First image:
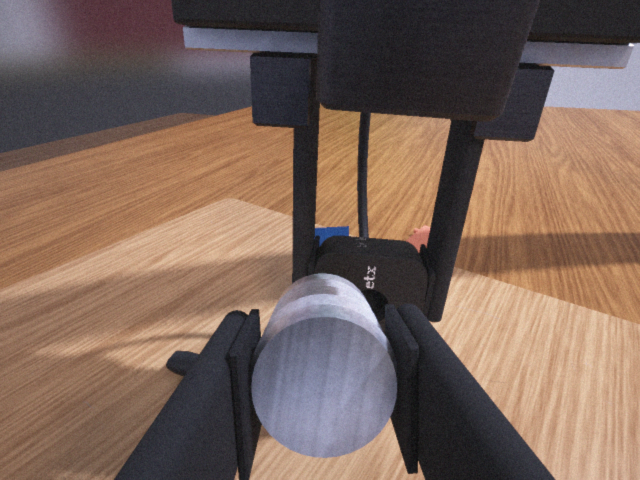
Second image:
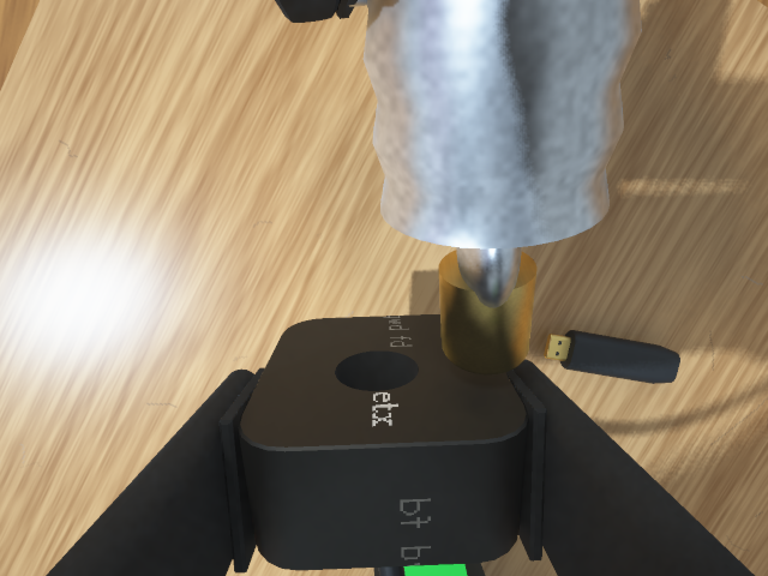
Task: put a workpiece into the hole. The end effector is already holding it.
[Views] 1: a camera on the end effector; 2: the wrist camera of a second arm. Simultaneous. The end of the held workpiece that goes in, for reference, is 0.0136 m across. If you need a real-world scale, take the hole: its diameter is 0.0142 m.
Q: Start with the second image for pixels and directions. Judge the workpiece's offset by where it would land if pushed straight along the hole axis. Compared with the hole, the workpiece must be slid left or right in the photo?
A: Left

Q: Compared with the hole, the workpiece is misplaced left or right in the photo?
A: Right

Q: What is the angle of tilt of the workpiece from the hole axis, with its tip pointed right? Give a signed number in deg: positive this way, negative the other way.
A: 3

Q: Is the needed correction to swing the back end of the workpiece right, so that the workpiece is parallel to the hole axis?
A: Yes

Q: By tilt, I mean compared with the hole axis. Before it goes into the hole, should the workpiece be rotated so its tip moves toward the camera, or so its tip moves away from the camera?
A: It should be rotated so its tip moves toward the camera.

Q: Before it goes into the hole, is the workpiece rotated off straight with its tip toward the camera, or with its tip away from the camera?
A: It's rotated with its tip away from the camera.

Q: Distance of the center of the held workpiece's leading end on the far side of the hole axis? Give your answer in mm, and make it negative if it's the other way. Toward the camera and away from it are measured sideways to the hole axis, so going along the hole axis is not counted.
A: -1.2

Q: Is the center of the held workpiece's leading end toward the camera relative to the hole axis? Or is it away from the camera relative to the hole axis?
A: Toward
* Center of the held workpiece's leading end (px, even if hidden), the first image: [321, 301]
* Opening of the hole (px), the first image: [369, 306]
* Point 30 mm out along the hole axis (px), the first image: [373, 357]
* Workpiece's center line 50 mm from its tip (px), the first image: [323, 356]
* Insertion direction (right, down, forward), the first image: [0.09, -0.32, 0.94]
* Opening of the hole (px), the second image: [376, 369]
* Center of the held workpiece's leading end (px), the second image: [484, 346]
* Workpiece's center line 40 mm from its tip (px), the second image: [491, 69]
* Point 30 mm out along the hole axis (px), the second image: [369, 189]
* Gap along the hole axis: 5.1 mm
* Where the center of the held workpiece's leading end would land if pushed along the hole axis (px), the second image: [483, 374]
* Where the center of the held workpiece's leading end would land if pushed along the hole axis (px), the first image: [323, 294]
